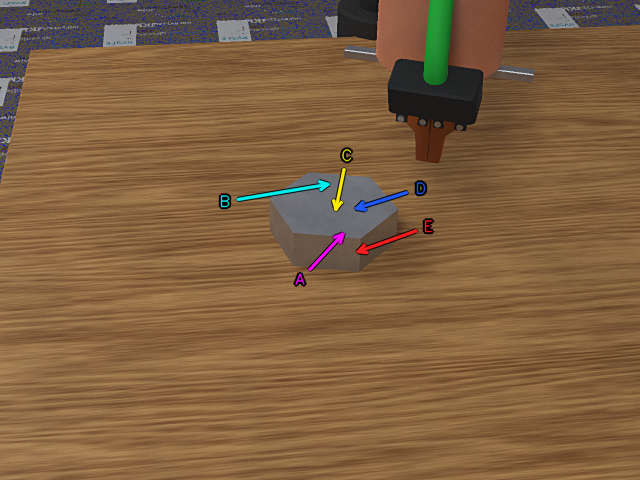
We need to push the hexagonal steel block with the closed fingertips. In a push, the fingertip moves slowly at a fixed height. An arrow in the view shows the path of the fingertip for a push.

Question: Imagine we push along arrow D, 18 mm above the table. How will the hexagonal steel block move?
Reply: It slides along with almost no turn.
